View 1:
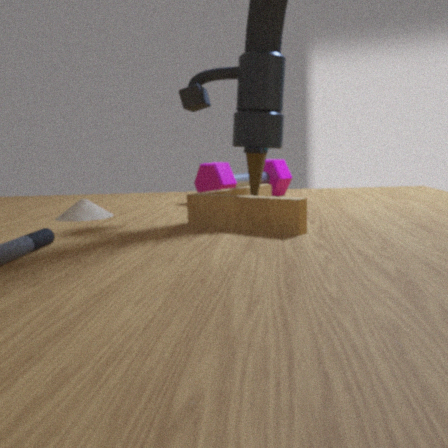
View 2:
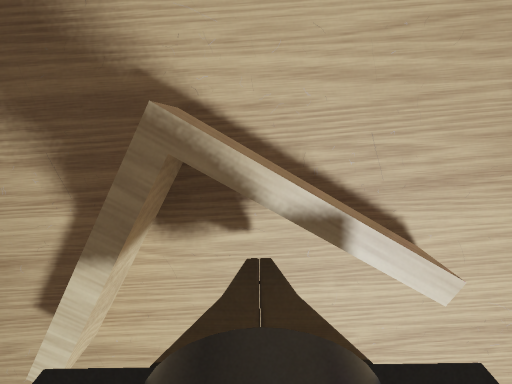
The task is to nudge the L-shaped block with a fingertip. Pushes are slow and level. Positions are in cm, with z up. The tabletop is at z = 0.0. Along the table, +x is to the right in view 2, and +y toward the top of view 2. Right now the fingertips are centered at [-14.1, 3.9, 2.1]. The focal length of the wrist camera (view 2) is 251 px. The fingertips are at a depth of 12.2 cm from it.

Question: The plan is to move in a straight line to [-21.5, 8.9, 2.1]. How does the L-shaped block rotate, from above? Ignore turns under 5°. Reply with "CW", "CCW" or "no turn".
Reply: no turn

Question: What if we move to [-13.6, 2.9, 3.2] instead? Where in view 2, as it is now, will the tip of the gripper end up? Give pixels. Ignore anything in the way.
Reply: [270, 295]

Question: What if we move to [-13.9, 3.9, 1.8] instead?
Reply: [263, 259]
